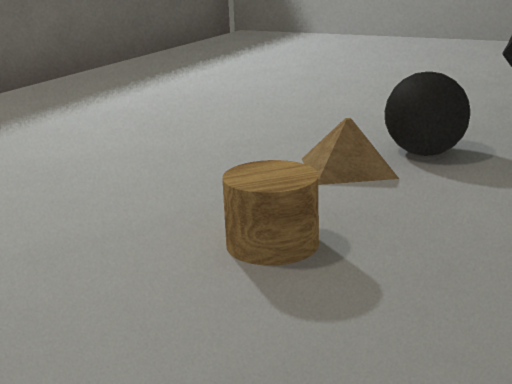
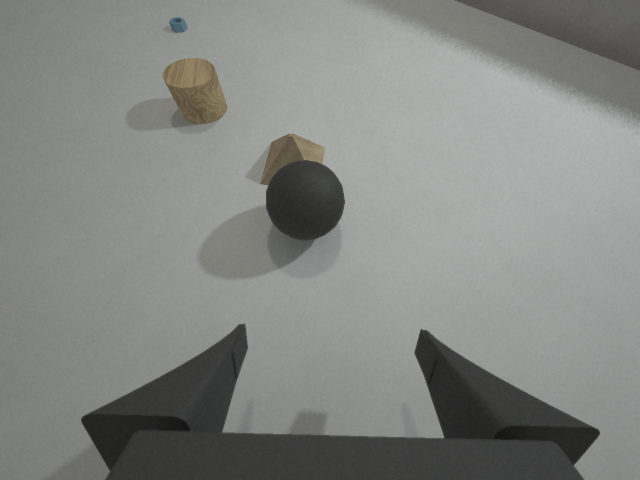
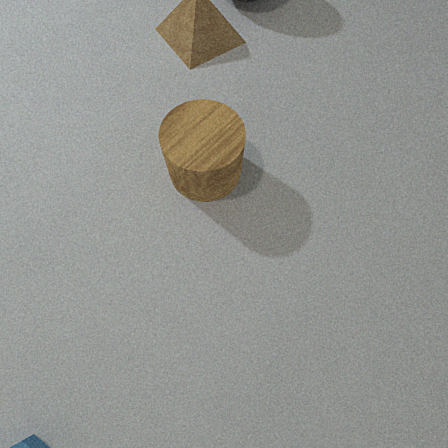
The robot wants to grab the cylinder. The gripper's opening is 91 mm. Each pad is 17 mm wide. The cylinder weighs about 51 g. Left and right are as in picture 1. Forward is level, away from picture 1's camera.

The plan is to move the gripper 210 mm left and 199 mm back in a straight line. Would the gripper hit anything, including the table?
Yes.
